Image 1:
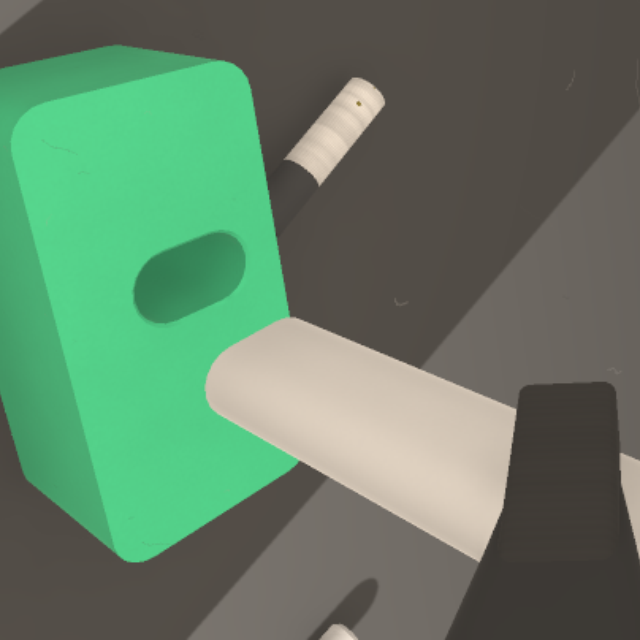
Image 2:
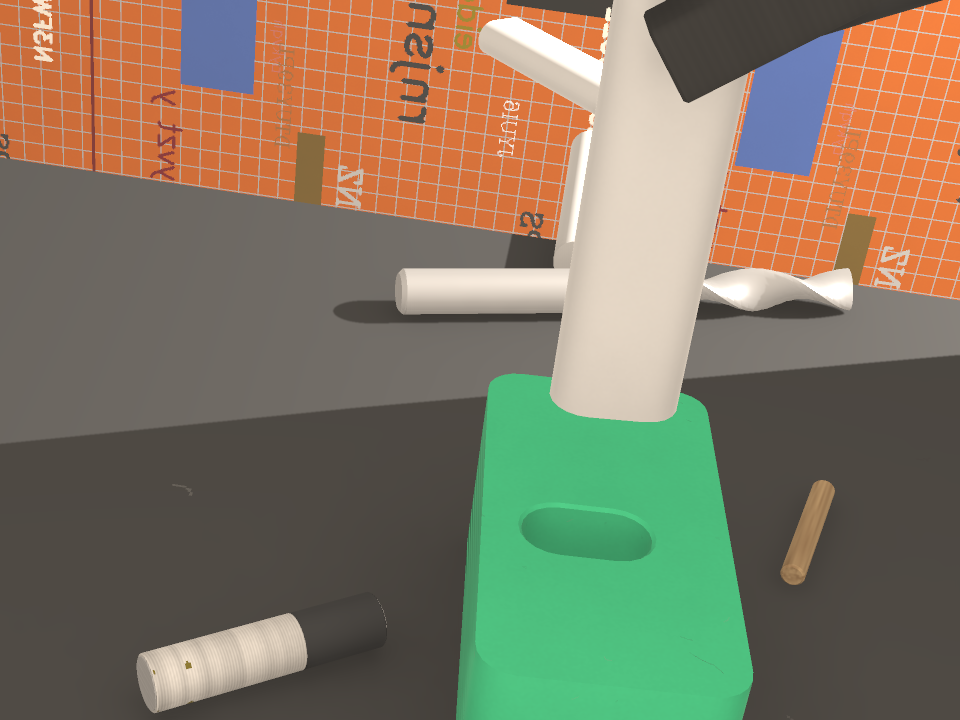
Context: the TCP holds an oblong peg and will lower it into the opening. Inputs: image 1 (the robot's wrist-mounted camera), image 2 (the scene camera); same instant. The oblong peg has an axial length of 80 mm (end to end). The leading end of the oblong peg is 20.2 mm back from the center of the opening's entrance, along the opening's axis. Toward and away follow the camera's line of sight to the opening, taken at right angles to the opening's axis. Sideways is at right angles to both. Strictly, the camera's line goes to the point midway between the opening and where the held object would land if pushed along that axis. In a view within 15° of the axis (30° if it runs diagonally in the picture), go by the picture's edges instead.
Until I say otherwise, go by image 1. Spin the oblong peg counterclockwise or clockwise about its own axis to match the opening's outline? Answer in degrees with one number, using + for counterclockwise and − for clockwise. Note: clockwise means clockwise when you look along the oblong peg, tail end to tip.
-3
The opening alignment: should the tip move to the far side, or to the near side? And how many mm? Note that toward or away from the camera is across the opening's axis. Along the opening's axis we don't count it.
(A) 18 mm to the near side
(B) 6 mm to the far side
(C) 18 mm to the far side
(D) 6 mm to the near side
D
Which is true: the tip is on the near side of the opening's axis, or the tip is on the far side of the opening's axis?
far side
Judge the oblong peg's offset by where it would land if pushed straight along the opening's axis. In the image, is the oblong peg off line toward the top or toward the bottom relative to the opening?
Toward the bottom
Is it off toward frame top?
No
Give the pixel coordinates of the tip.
(261, 365)
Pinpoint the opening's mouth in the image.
(194, 278)
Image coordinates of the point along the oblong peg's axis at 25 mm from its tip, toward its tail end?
(357, 412)
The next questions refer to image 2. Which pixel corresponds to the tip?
(613, 399)
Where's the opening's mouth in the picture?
(587, 531)
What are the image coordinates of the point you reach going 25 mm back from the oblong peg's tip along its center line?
(637, 268)
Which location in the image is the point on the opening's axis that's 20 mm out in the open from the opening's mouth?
(605, 433)
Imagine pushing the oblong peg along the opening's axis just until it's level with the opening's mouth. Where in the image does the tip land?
(595, 495)
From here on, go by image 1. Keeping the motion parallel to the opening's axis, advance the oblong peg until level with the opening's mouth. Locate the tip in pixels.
(197, 334)
